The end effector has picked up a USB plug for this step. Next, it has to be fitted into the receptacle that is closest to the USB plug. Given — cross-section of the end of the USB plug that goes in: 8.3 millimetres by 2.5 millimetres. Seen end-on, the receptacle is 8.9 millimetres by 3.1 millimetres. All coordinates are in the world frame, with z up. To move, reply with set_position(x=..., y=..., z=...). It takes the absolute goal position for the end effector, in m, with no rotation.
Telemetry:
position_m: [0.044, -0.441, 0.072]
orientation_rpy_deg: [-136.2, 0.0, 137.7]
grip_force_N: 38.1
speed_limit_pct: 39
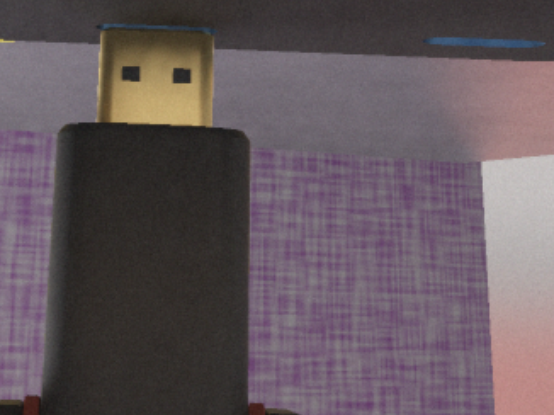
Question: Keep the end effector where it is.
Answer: set_position(x=0.044, y=-0.441, z=0.072)
